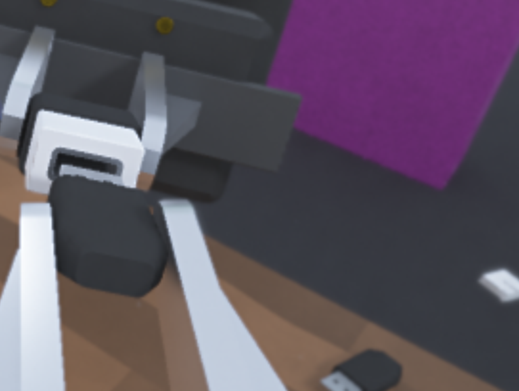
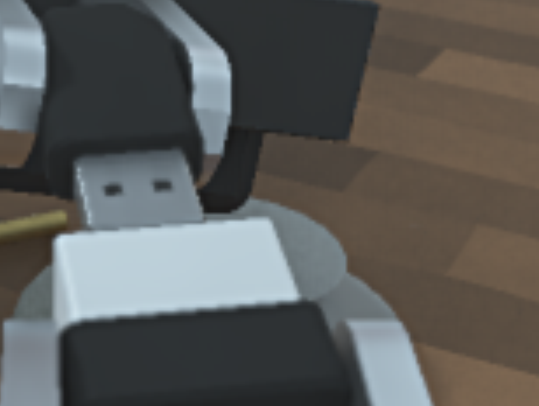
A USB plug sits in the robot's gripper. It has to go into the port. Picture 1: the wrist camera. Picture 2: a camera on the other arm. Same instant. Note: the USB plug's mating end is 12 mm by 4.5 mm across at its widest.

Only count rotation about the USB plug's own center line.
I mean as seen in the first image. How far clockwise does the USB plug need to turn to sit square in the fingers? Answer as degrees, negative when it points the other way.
-14
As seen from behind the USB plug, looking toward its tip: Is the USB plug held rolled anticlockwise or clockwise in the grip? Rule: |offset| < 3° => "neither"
clockwise
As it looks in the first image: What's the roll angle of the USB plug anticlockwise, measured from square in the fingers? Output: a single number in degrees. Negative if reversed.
-14
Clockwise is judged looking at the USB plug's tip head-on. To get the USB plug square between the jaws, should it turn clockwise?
yes
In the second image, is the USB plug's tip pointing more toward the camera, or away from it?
toward
